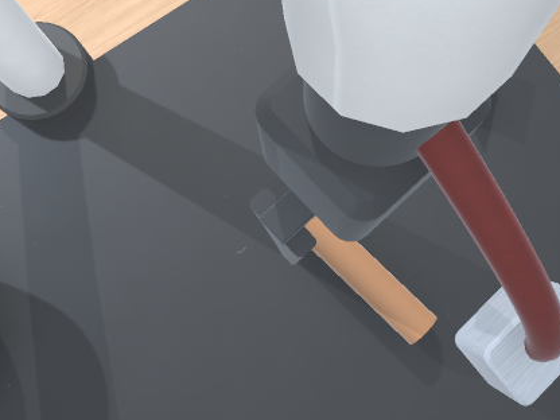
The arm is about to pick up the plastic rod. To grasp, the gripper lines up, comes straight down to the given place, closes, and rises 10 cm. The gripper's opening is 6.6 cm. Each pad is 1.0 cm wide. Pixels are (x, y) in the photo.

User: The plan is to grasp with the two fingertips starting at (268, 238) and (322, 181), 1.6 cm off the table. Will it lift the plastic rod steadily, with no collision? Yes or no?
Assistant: Yes
